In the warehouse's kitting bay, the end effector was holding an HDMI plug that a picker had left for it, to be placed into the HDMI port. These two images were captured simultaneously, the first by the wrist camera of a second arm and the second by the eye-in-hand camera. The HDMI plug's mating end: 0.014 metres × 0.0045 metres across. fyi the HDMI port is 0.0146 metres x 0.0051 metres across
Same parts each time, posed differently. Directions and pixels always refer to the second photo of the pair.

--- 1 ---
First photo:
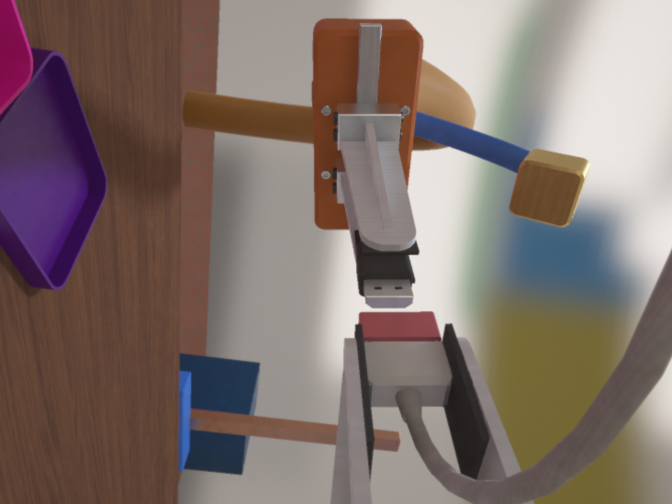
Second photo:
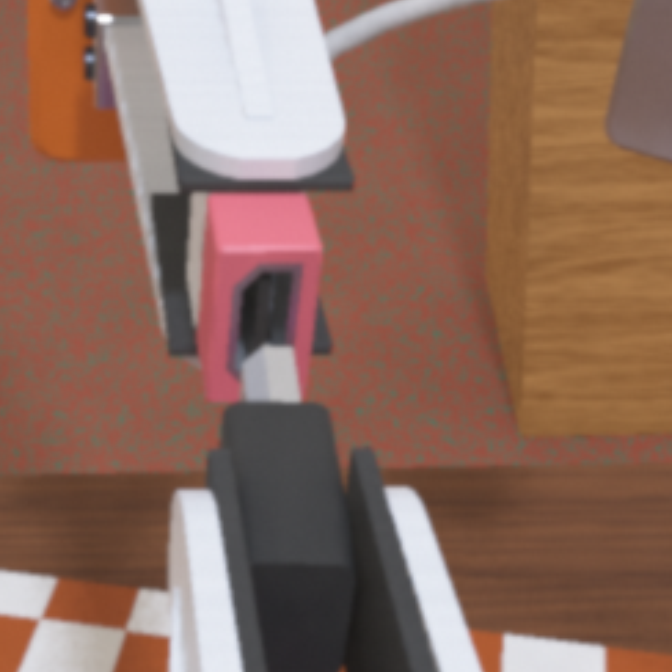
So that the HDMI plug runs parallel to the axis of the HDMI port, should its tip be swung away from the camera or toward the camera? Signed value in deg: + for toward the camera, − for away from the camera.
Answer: 0.7

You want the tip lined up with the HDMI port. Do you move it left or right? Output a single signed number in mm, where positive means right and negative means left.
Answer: 1.5
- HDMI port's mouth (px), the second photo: (262, 328)

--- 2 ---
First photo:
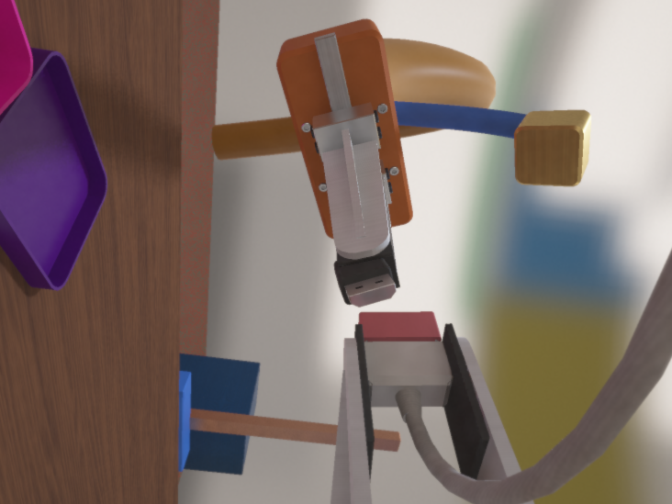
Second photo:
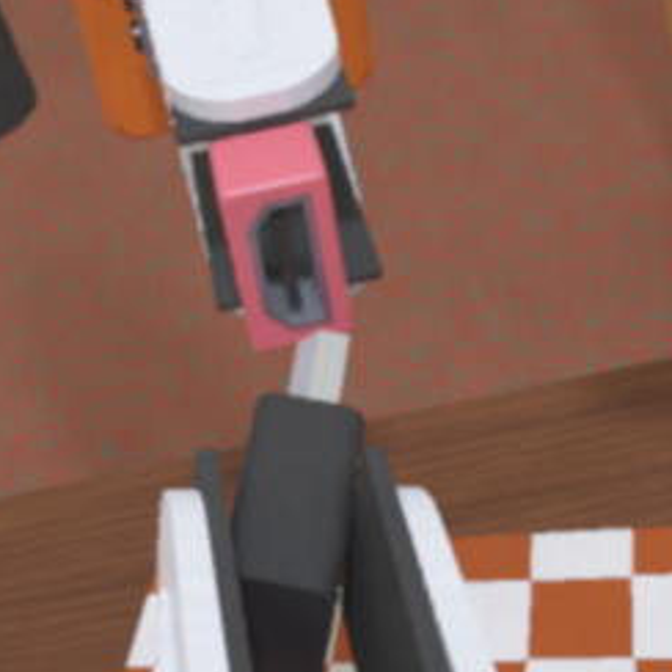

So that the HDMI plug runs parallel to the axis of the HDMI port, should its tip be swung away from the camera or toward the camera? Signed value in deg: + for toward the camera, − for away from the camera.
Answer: -5.0

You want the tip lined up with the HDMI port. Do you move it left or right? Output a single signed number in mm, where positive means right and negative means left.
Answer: 0.0
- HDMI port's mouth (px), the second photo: (289, 266)

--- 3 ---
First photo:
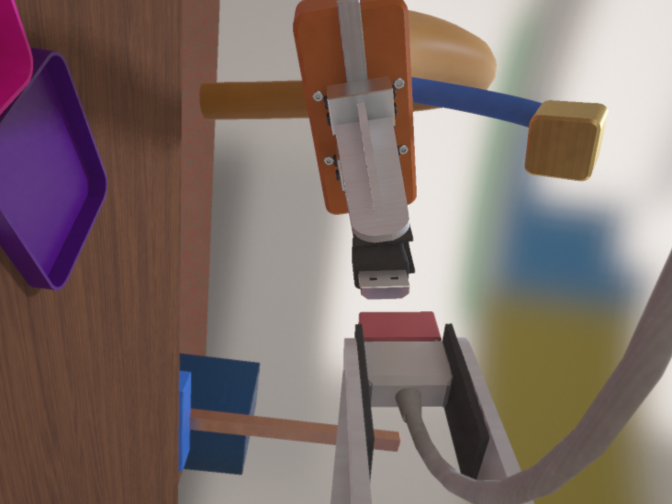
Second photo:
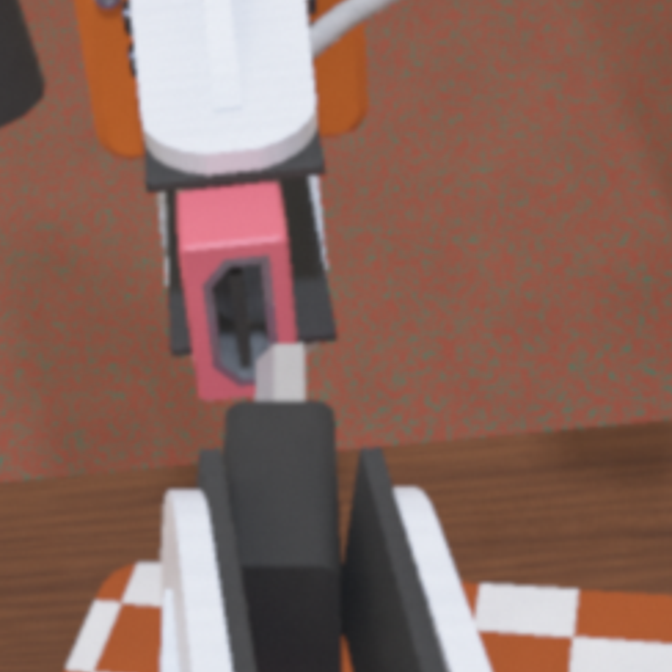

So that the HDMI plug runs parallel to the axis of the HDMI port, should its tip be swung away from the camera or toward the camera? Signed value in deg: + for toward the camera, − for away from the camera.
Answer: 0.0

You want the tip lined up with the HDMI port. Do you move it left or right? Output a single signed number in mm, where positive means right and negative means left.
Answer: -3.1
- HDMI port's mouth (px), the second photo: (241, 323)

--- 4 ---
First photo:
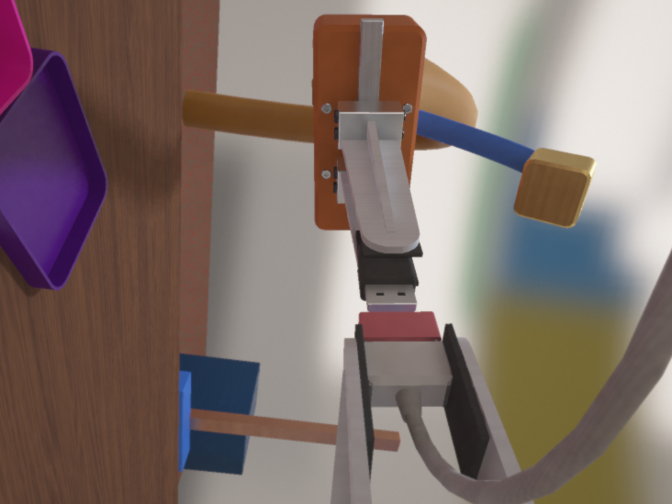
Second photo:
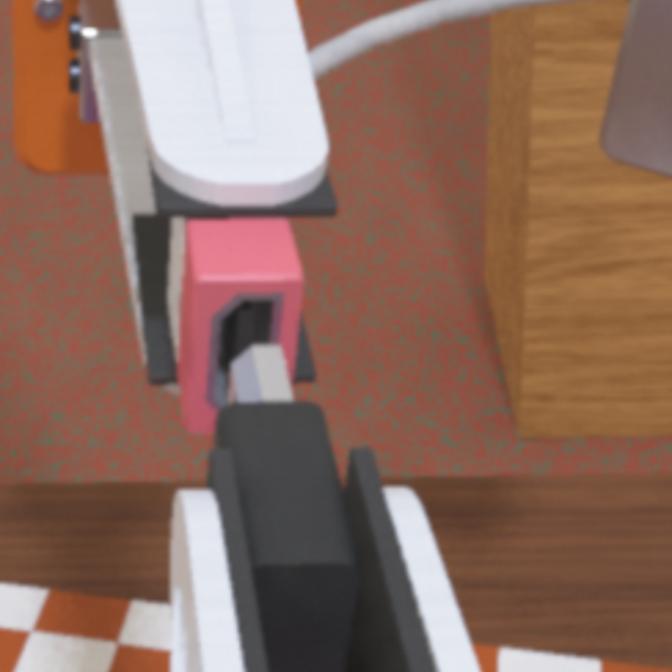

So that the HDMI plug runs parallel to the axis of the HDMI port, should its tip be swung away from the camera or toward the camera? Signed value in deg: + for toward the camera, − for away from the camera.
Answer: 0.0

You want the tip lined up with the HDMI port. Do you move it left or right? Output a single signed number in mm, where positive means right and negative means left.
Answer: 0.0
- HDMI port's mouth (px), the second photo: (242, 359)
